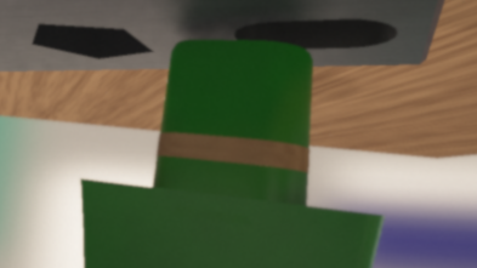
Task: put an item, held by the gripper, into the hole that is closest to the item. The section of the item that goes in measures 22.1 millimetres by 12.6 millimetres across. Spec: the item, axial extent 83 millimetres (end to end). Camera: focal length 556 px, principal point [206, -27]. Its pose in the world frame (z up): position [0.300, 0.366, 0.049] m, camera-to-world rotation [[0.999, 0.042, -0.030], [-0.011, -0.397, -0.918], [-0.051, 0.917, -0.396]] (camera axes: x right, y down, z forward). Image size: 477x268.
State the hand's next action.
Swing the item's back end 4° to the right, pivoting on its tip. Roll it 3° clockwise, as seen from its back end. Move the item 10.8 mm to the right and 2.4 mm toward the viewer. Then push it straight in.

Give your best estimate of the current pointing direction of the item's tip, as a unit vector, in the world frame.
[0.06, 0.02, -1.00]

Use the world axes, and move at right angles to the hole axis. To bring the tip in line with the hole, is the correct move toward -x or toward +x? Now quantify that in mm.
+x, 10.5 mm

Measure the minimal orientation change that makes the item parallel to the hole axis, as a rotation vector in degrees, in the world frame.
[-1, 4, 0]

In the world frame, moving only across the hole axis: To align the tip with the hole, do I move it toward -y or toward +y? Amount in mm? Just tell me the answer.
+y, 3.5 mm

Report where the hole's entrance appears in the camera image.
[313, 35]

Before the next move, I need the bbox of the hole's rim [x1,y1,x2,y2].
[234, 19, 396, 49]

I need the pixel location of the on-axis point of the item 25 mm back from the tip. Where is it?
[224, 228]

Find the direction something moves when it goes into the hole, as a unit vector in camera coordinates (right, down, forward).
[0.05, -0.92, 0.40]

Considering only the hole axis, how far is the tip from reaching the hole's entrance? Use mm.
1.8 mm

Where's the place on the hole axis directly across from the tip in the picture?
[313, 47]
